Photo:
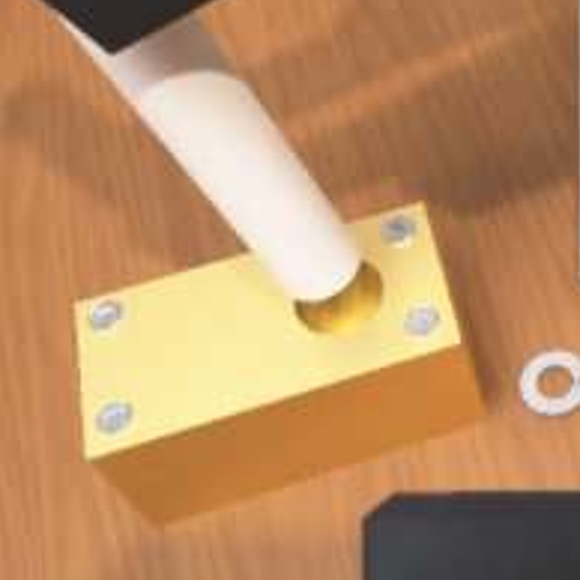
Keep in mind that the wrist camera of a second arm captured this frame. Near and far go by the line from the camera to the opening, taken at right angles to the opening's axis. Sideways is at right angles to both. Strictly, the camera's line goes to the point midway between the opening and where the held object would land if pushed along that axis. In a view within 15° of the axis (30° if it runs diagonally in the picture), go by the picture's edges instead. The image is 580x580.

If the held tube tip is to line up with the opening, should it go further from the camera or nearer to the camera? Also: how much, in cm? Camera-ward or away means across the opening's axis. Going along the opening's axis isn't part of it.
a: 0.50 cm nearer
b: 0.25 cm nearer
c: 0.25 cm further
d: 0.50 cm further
c

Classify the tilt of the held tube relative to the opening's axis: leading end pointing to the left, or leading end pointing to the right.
Right

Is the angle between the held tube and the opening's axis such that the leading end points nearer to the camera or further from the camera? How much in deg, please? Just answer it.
Nearer, 4.3°
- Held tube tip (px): (320, 264)
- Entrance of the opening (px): (338, 295)
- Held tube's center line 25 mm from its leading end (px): (255, 179)
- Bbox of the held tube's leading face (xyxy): [280, 229, 360, 301]
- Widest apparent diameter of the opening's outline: 93 px
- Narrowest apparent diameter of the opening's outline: 74 px
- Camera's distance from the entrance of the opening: 24.3 cm
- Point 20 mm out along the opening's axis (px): (308, 234)
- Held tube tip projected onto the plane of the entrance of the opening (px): (341, 307)
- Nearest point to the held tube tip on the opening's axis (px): (317, 252)
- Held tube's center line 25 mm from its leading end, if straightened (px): (277, 179)
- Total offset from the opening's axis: 0.25 cm
